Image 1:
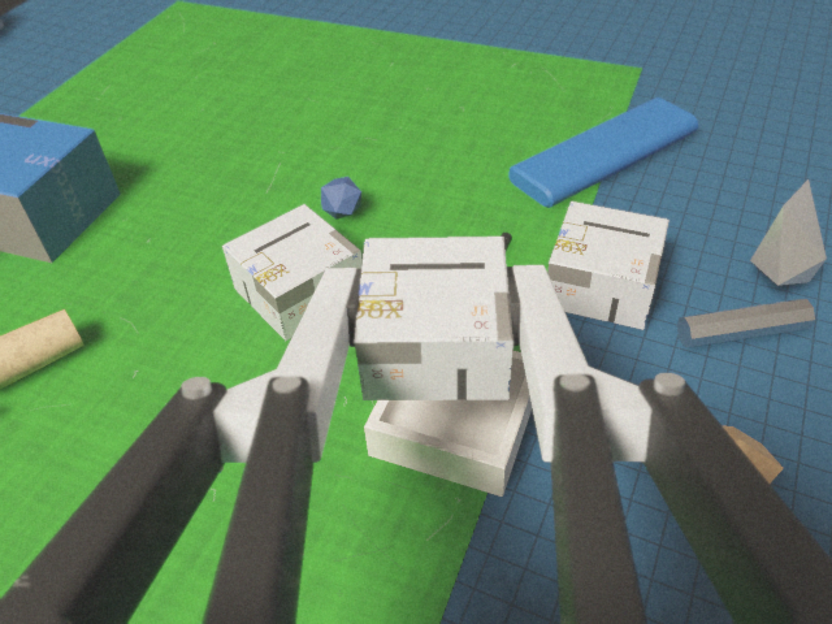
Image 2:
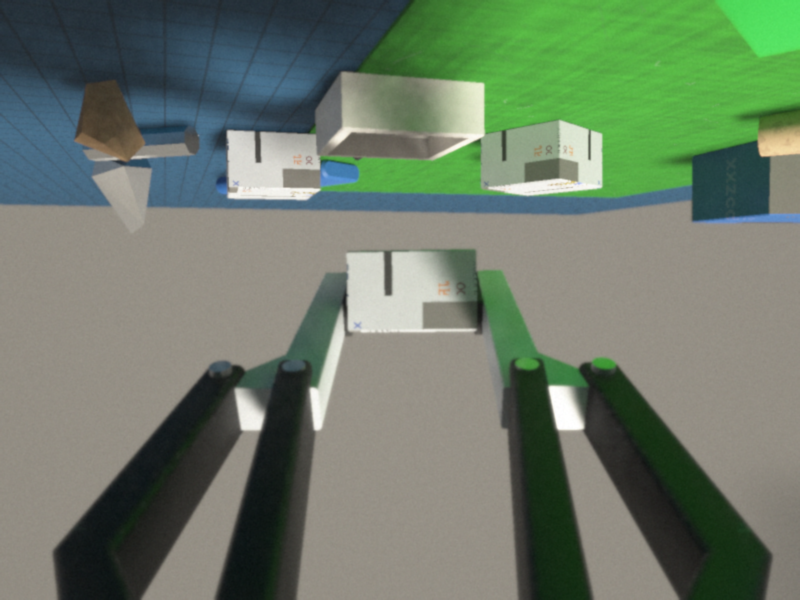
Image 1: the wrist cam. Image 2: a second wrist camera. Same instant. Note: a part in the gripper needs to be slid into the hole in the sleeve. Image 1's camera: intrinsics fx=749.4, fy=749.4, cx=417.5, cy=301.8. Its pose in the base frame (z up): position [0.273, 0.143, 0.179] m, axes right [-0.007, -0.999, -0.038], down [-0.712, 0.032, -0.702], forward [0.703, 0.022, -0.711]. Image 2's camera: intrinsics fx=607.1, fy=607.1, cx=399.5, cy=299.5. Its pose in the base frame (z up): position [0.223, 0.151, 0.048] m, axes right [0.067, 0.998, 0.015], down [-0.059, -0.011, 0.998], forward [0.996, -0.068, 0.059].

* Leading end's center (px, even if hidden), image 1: [435, 346]
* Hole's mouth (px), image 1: [456, 390]
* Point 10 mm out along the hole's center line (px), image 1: [456, 367]
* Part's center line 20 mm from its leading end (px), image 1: [433, 286]
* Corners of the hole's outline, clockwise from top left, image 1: [421, 334], [530, 362], [496, 455], [378, 420]
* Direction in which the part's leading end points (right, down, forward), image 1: [0.04, 0.70, 0.71]
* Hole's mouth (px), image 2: [394, 146]
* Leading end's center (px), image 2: [412, 251]
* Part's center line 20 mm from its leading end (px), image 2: [413, 323]
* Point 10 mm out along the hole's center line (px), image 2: [394, 181]
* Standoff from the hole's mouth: 30.6 mm
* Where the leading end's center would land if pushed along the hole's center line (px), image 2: [410, 139]
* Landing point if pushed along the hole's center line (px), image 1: [438, 422]
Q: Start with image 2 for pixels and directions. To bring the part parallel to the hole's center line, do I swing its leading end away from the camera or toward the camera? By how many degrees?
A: 0.0 deg
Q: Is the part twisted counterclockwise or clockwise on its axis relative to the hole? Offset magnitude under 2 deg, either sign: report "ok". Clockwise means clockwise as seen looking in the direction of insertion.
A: Counterclockwise
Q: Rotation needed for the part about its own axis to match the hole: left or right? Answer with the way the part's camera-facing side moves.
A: Right
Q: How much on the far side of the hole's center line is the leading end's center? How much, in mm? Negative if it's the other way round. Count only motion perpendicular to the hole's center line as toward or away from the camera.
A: -10.7
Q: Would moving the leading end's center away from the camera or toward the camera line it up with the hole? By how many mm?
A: Away, 10.7 mm
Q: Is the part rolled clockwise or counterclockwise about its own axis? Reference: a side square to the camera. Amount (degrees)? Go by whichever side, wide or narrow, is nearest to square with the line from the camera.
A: Counterclockwise, 1.1 deg
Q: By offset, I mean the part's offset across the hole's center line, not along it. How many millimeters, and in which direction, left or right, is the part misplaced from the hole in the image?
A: 4.7 mm, right
